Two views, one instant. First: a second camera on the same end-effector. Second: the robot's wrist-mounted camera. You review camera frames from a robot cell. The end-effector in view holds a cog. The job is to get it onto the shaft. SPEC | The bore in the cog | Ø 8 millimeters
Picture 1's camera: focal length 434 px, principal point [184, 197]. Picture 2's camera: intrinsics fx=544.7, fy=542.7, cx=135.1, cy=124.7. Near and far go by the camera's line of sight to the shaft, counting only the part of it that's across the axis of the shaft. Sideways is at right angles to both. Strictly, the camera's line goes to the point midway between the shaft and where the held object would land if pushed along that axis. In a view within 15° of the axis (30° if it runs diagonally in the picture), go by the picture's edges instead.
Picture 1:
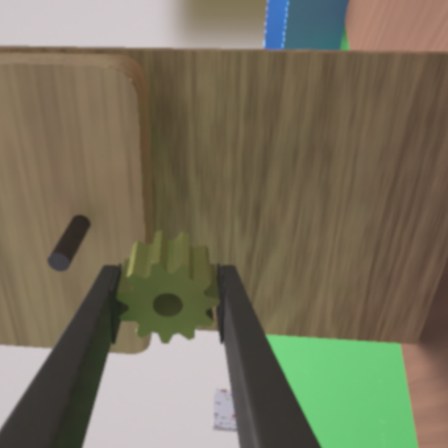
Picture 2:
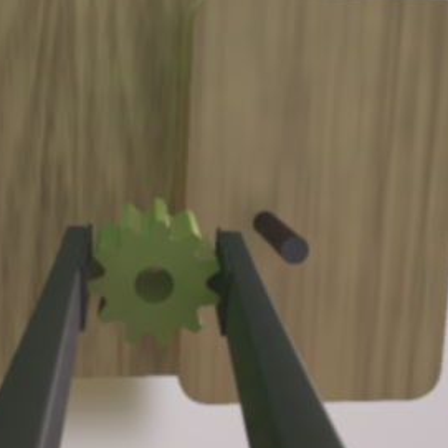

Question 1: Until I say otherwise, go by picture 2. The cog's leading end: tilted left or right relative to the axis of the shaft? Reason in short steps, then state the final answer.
Leading end at [152, 255]
10 mm back along its center line: [153, 273]
If it were straight, that would be at [158, 271]
The difference has a component of 4.3 px left
At about 4.71 px/mm, that's 4.3 / 4.71 = 0.9 mm
Its tail end leans asin(0.9 / 10) = 5° that way, so its leading end points right
Answer: right
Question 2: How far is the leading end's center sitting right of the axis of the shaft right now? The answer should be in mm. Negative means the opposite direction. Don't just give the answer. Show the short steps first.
Leading end at [152, 255], shaft at [295, 250]
Gap along the axis ≈ 1.5 mm
Pushed straight on, it lands at [151, 253]
Its miss has a component of 143.4 px left
Scale that way ≈ 4.19 px/mm
Offset = 143.4 / 4.19 = 34.2 mm
Answer: -34.2
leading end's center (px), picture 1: [169, 269]
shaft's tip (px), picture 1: [58, 262]
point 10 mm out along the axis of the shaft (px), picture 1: [46, 283]
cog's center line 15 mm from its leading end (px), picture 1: [167, 303]
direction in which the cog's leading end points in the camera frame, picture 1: [0.00, -0.44, 0.90]
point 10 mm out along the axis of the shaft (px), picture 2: [312, 265]
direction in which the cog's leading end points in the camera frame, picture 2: [0.01, -0.15, 0.99]
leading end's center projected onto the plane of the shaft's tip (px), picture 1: [170, 266]
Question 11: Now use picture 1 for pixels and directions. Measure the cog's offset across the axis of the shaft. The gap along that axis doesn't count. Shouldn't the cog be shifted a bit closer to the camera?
No
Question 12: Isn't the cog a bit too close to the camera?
Yes
